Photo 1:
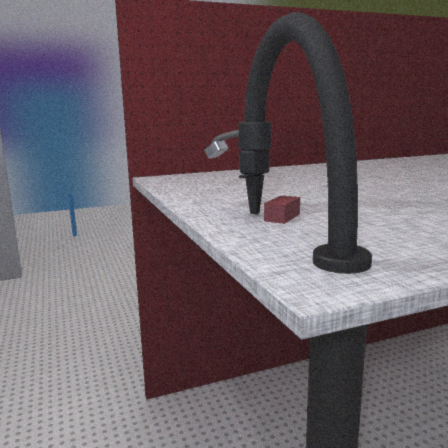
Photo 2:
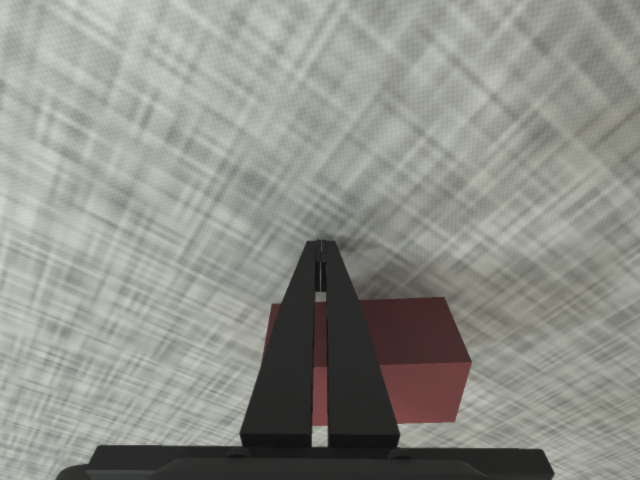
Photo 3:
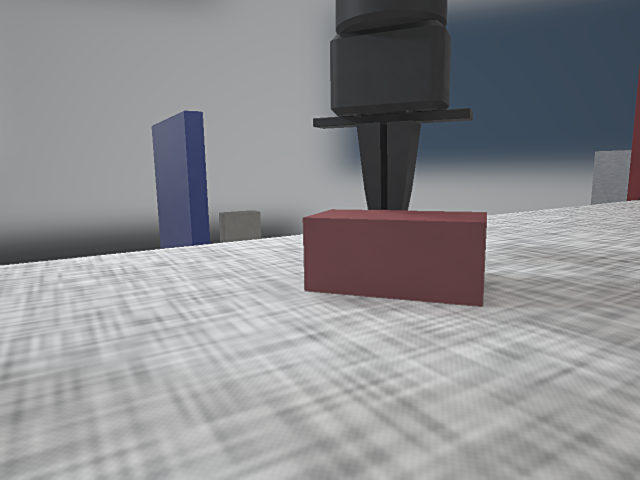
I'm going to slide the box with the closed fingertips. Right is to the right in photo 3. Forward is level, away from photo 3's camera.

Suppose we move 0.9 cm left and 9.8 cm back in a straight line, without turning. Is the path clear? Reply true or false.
false
